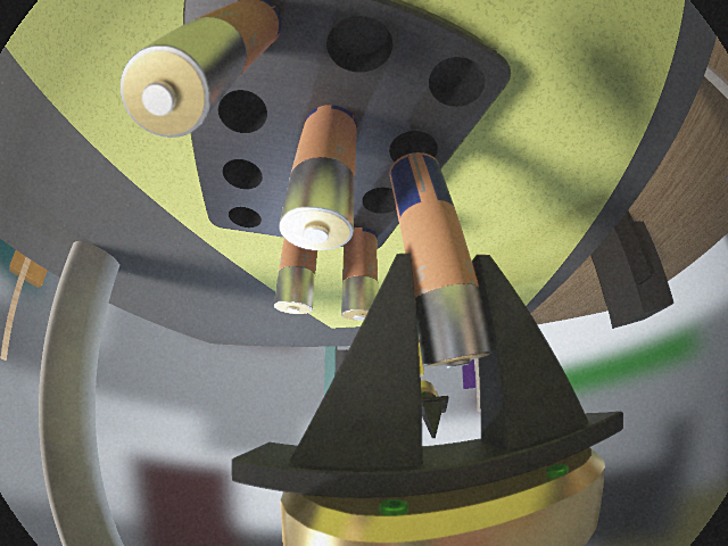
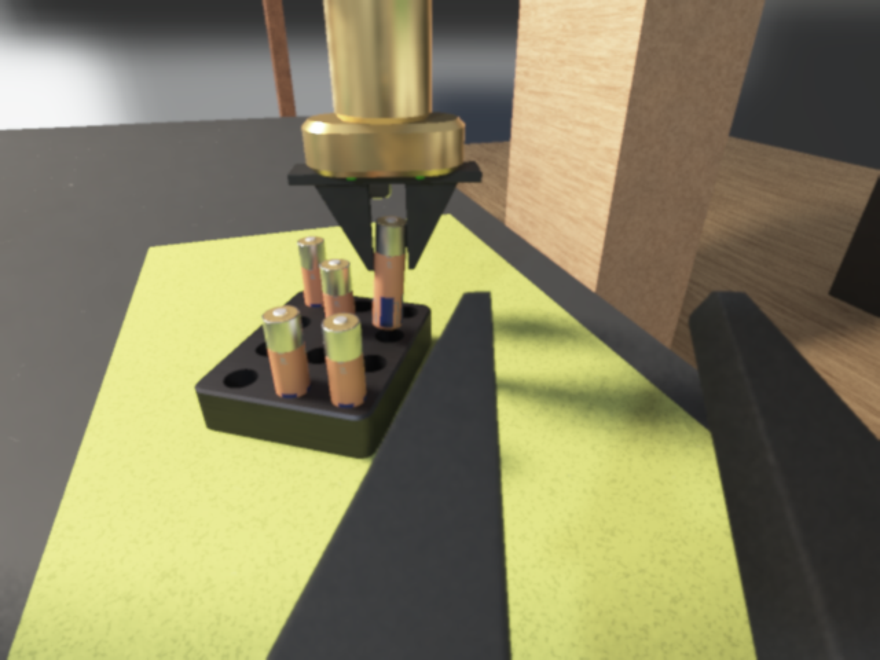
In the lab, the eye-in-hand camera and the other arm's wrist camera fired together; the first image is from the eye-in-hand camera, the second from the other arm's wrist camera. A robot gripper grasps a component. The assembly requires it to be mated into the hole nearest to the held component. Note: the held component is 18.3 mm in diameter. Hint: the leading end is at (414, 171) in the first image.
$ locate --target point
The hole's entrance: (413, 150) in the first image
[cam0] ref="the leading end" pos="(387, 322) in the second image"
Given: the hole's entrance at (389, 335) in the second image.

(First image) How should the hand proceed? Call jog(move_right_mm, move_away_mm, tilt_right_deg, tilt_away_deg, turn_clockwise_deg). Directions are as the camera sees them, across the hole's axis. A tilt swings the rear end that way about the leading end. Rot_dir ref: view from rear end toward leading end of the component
jog(1.2, -1.2, -5, -2, 0)
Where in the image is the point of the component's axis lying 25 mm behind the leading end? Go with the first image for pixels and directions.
(430, 227)
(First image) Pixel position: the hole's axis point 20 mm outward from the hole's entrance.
(420, 187)
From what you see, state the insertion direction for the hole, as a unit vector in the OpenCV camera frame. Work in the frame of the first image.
[0.00, -0.90, 0.43]
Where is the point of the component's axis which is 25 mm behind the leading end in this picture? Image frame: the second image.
(389, 285)
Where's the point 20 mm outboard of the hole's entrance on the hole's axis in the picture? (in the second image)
(388, 307)
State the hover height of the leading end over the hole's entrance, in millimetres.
10.5
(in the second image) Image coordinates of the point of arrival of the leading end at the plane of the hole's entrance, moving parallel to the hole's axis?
(388, 336)
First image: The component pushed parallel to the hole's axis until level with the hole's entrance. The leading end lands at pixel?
(411, 153)
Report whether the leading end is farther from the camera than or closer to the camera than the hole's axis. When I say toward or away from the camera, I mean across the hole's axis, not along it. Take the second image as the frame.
closer
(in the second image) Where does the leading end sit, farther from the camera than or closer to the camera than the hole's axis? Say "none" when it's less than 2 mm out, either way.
none
